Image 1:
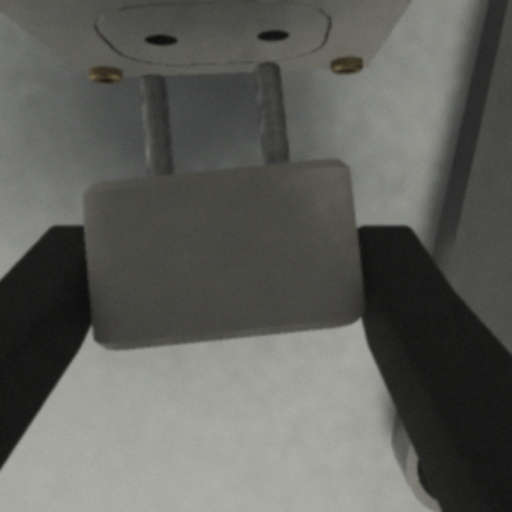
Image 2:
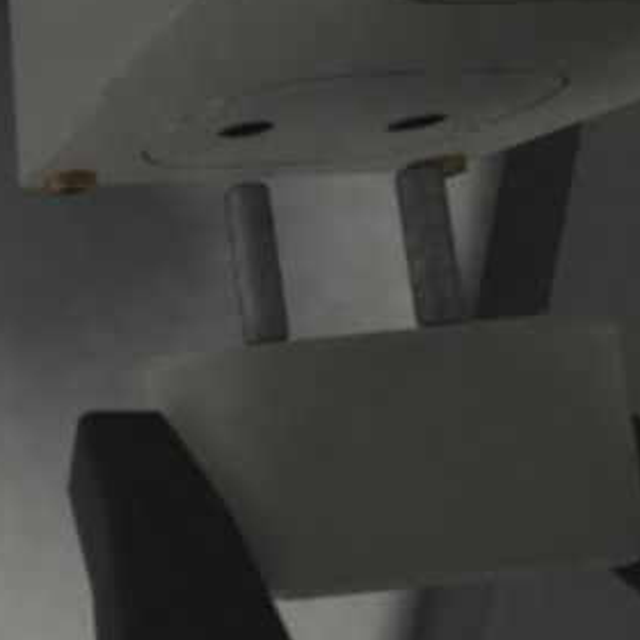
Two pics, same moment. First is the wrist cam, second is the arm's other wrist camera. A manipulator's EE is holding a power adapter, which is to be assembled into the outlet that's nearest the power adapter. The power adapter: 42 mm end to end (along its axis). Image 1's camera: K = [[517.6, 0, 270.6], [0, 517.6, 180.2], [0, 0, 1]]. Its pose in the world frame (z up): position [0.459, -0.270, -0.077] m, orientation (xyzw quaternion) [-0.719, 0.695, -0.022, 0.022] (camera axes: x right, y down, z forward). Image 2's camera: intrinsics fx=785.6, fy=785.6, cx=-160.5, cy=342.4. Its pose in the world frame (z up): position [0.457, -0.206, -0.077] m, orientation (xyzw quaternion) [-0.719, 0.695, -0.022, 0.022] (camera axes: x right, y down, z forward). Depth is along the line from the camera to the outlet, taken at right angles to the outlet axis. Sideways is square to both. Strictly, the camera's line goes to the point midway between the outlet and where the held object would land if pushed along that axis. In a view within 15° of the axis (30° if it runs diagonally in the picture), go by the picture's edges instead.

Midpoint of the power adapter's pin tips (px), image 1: (209, 71)
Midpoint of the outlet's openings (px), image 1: (217, 38)
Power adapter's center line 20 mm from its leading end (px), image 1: (221, 190)
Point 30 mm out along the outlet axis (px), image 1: (223, 215)
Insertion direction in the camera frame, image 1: [-0.04, -1.00, 0.06]
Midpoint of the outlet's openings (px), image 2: (331, 126)
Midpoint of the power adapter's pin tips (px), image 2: (331, 176)
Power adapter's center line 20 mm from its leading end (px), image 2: (358, 358)
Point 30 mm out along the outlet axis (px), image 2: (352, 395)
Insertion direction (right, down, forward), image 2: [-0.04, -1.00, 0.06]
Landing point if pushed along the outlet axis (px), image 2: (327, 122)
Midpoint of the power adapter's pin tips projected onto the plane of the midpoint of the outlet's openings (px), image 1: (208, 35)
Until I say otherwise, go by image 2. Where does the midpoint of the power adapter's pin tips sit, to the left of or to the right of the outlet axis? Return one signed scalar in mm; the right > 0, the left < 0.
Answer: 0
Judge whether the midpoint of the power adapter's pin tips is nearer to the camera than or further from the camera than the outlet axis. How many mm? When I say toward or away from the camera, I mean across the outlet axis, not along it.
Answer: 2 mm nearer
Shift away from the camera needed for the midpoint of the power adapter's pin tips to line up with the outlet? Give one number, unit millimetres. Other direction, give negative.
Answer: 2
